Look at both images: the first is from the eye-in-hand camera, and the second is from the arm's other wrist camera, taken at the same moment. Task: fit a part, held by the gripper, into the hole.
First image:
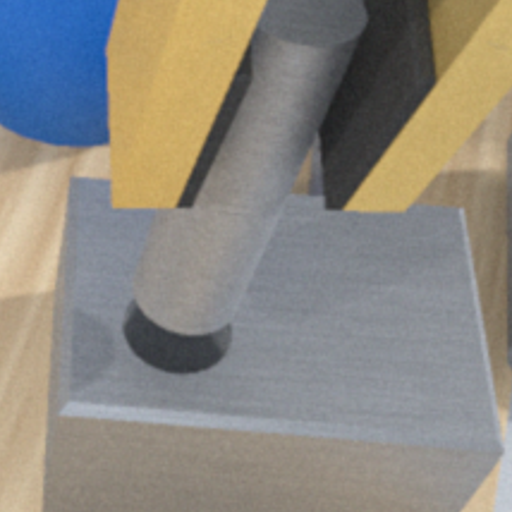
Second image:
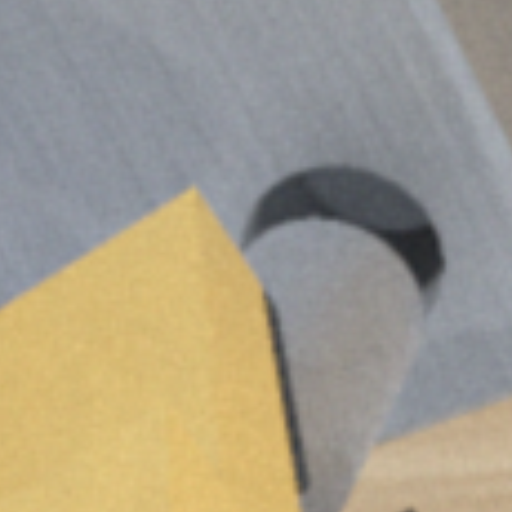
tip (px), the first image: (185, 291)
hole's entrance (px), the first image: (177, 328)
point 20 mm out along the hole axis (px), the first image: (199, 248)
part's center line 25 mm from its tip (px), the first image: (229, 179)
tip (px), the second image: (324, 313)
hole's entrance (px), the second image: (341, 260)
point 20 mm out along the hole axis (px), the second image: (298, 367)
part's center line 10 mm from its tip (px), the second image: (295, 362)
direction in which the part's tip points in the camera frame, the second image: [0.23, -0.42, 0.88]
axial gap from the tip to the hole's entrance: 9.7 mm
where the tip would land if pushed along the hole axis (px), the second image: (343, 263)
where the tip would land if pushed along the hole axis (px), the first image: (174, 328)
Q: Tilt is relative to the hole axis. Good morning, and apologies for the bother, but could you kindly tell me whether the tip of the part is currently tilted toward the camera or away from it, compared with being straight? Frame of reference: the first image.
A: Toward
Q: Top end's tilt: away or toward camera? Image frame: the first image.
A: away
